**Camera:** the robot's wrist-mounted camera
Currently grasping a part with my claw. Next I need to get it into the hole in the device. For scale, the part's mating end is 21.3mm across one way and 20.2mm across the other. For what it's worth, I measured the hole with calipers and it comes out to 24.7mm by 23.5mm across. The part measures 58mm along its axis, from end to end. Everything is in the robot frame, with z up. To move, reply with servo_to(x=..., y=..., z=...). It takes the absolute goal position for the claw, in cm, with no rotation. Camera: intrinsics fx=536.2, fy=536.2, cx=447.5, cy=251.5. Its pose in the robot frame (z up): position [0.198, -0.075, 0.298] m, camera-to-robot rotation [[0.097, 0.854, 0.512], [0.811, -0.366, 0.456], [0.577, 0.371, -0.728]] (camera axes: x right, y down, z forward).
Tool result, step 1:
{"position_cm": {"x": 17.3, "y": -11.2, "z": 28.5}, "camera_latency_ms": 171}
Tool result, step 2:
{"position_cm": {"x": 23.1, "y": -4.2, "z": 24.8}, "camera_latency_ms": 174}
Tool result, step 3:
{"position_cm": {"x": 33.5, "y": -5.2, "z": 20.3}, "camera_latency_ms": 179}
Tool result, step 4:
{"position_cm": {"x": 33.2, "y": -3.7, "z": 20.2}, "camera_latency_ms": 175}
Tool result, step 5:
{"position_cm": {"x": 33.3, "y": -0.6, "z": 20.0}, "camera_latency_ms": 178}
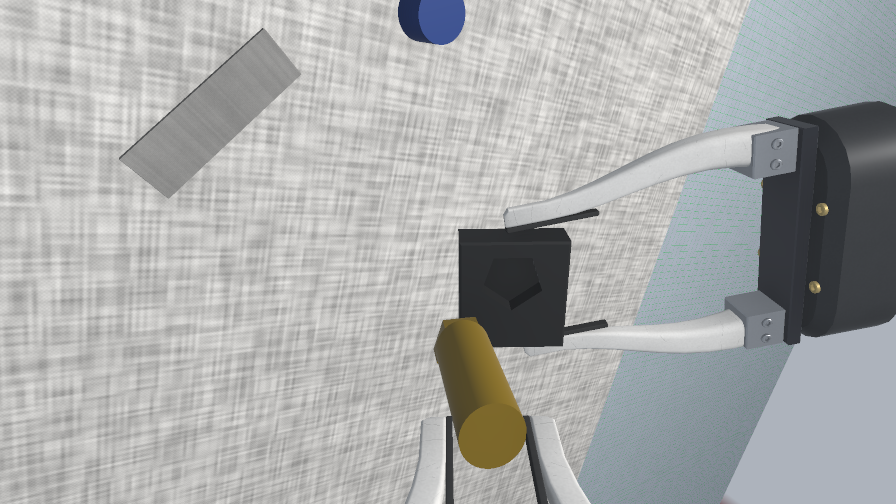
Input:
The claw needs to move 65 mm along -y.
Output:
servo_to(x=33.3, y=-7.1, z=20.0)
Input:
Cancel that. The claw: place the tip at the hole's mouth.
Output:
servo_to(x=31.7, y=2.0, z=20.3)
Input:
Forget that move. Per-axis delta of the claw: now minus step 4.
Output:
{"x": 0.1, "y": 3.1, "z": -0.2}
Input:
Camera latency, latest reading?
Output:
178 ms
